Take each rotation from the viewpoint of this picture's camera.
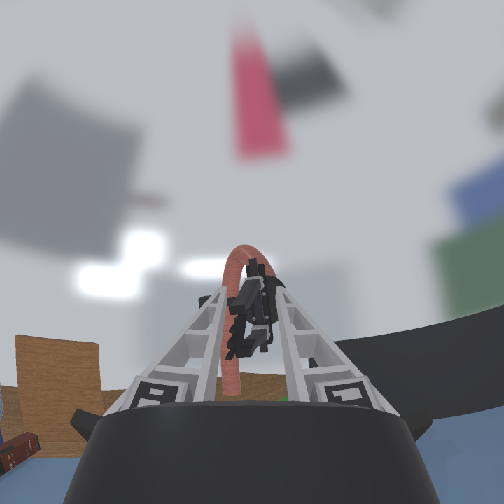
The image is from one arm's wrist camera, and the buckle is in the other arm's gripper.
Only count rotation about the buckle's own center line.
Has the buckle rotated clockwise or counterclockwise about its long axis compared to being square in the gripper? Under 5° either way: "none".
clockwise

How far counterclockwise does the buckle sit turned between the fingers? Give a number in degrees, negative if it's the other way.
-15
